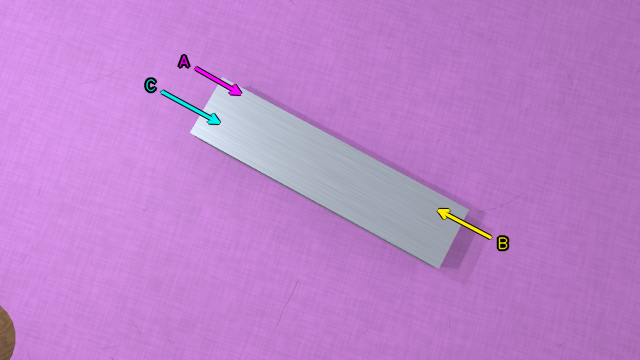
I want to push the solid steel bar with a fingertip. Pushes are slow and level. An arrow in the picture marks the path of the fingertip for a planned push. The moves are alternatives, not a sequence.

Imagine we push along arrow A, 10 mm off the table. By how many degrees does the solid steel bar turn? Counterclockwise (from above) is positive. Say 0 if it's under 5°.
0

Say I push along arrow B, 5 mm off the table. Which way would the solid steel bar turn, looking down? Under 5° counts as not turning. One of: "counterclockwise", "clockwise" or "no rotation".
no rotation
